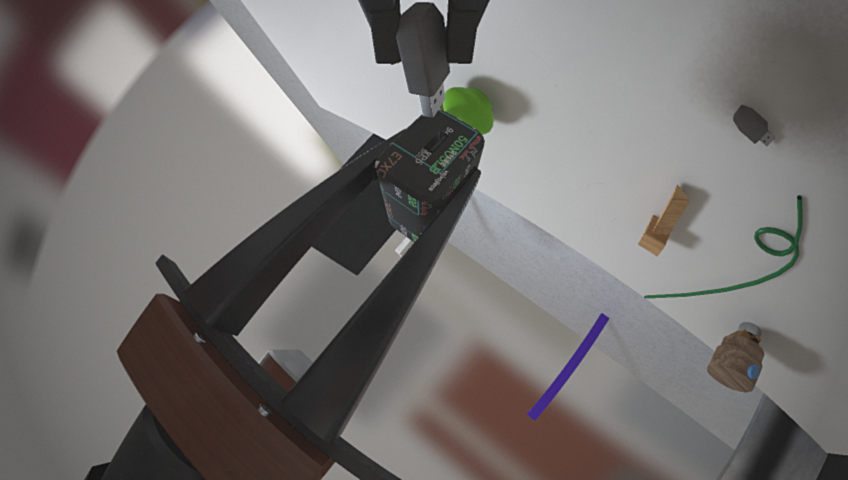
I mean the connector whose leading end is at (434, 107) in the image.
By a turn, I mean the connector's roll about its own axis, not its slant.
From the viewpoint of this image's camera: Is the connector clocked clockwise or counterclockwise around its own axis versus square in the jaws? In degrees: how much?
Clockwise, 24.9°
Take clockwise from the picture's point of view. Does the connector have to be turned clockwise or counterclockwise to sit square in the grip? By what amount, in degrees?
Counterclockwise, 24.9°
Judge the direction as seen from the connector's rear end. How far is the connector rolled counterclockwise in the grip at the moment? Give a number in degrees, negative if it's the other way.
-24.9
